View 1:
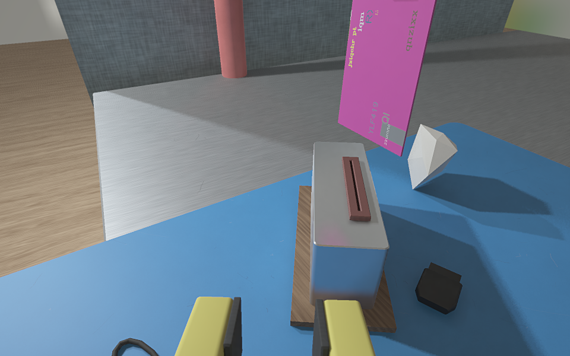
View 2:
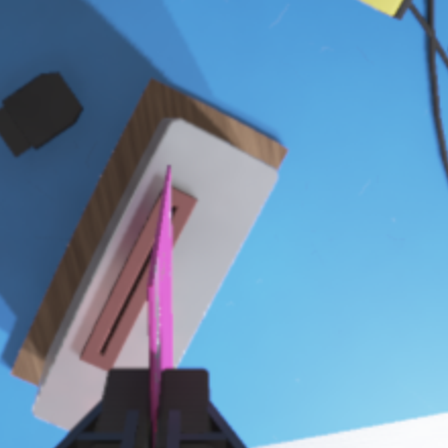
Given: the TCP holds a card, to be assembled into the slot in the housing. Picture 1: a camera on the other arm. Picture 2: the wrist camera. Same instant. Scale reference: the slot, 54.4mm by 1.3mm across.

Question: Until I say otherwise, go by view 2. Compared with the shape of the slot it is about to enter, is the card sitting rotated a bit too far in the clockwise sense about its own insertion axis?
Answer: No
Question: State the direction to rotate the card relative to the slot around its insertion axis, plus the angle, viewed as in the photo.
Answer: clockwise, 28°
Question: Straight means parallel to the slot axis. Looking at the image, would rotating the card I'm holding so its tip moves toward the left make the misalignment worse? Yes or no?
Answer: No
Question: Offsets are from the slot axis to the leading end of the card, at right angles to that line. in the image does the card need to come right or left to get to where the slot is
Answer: left
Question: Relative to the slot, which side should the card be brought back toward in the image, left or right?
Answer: Left
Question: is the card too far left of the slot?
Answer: no
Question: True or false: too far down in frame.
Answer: False
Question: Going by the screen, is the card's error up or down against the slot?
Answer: The error is up on the screen.
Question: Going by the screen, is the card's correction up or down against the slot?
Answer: The correction is down on the screen.
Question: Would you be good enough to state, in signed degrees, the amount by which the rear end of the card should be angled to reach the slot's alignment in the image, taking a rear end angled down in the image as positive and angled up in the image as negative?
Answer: -7°
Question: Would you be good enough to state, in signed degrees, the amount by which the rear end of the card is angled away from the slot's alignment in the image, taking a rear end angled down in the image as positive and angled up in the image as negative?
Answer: +7°
